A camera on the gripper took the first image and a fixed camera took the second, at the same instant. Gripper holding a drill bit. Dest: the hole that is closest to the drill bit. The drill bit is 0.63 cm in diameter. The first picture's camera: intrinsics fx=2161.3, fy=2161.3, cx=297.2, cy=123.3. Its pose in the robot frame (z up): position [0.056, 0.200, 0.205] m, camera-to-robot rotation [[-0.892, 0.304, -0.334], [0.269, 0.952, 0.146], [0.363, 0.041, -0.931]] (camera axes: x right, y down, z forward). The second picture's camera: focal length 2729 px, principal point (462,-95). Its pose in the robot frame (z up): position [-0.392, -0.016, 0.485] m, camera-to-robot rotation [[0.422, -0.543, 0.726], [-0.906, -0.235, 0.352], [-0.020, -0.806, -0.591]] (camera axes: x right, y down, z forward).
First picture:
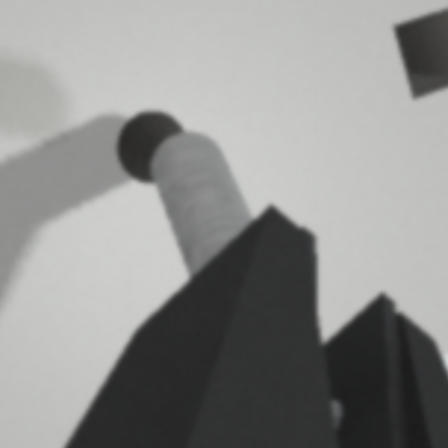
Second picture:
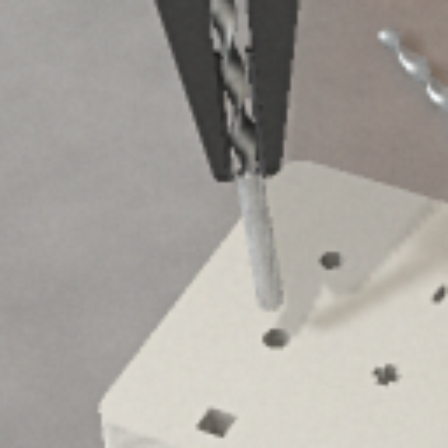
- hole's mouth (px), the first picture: (152,147)
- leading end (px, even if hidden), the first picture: (187,164)
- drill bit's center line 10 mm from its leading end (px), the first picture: (205,207)
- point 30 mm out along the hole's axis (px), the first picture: (270,167)
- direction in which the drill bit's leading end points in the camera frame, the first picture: [-0.19, -0.33, 0.92]
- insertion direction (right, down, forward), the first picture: [-0.36, -0.04, 0.93]
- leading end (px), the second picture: (271,305)
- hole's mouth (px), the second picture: (276,338)
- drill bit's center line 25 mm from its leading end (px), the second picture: (255,208)
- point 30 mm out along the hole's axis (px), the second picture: (268,245)
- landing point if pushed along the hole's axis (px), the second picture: (274,336)
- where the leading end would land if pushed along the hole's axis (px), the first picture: (151,157)

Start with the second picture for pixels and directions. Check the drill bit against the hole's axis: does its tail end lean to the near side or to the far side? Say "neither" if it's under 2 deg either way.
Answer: far side

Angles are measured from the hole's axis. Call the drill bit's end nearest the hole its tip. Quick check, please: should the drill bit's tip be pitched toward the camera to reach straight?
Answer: No

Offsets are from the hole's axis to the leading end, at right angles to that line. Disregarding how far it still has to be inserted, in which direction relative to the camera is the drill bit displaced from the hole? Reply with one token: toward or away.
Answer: away

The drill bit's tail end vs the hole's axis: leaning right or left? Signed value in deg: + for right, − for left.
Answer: -4

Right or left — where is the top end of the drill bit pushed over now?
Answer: It is pushed over to the left.
